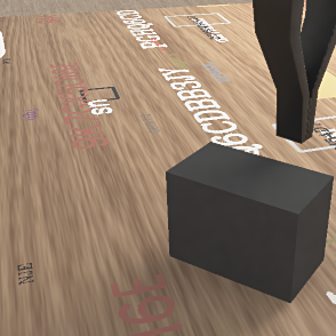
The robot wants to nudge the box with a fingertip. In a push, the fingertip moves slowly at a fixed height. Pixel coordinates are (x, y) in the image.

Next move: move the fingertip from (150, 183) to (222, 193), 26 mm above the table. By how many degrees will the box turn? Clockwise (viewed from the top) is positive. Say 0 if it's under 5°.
13
